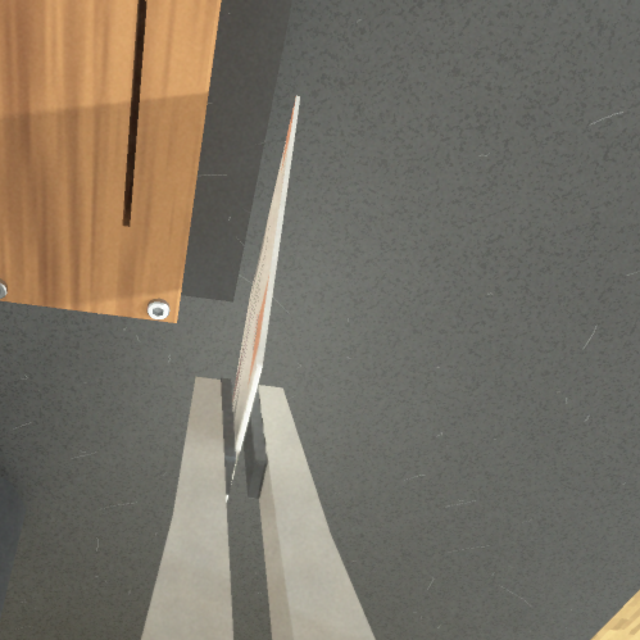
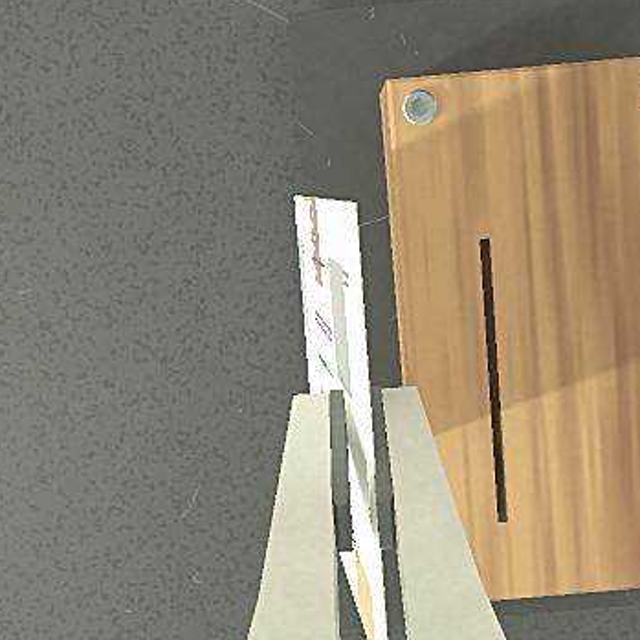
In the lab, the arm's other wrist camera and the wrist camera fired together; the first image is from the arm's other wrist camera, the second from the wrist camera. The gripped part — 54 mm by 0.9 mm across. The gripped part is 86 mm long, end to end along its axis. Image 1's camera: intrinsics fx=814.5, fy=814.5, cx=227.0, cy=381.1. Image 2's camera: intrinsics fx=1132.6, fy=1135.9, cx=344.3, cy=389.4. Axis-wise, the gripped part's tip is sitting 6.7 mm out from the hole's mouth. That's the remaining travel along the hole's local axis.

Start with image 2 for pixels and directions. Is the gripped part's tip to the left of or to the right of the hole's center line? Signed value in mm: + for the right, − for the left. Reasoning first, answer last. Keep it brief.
Tip at [308, 345], hole at [494, 383]
Gap along the axis ≈ 6.7 mm
Pushed straight in, it lands at [309, 340]
Its miss has a component of 184.5 px to the left
Scale that way ≈ 5.26 px/mm
Offset = 184.5 / 5.26 = 35.1 mm
=> -35.1

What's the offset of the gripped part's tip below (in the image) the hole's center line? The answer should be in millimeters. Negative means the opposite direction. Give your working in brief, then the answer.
Tip at [308, 345], hole at [494, 383]
Gap along the axis ≈ 6.7 mm
Pushed straight in, it lands at [309, 340]
Its miss has a component of 43.6 px toward the top of the picture
Scale that way ≈ 5.21 px/mm
Offset = 43.6 / 5.21 = 8.4 mm
=> -8.4

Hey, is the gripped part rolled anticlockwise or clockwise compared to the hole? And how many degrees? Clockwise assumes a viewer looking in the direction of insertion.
clockwise, 1 deg

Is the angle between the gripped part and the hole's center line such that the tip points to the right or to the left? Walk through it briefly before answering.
Tip at [308, 345]
50 mm back along its center line: [336, 394]
If it were straight, that would be at [299, 397]
The difference has a component of 37.2 px to the right
At about 7.13 px/mm, that's 37.2 / 7.13 = 5.2 mm
Its rear end leans asin(5.2 / 50) = 6° that way, so its tip points to the left
=> left
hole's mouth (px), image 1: [133, 124]
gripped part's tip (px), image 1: [273, 204]
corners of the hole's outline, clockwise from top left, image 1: [137, 1], [147, 3], [130, 225], [122, 224]
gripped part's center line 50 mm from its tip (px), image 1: [250, 342]
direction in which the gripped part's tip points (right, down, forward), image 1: [0.12, -0.68, 0.72]
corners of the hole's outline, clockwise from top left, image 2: [479, 241], [489, 240], [507, 519], [497, 520]
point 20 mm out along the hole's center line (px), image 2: [509, 404]
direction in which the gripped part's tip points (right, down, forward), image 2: [-0.11, -0.17, 0.98]
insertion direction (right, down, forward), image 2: [0.00, -0.18, 0.98]
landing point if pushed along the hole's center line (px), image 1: [272, 189]
